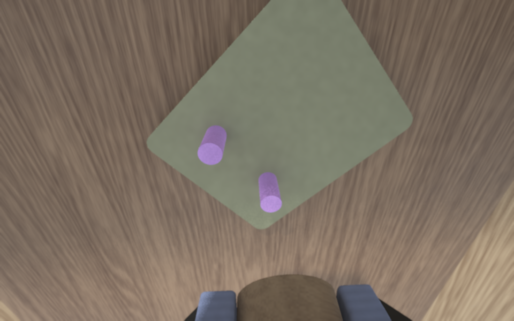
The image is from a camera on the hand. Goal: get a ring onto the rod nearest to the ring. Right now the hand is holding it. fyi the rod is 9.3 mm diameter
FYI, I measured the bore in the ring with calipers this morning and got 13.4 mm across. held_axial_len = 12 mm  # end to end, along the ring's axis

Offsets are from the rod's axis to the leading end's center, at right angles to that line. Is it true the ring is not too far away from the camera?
No

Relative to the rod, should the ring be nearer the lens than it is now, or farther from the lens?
Nearer

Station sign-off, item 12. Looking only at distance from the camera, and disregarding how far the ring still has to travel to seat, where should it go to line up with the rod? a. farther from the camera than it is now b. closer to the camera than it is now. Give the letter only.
b

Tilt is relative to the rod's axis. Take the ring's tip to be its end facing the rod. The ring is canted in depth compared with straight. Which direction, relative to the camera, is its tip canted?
Toward the camera
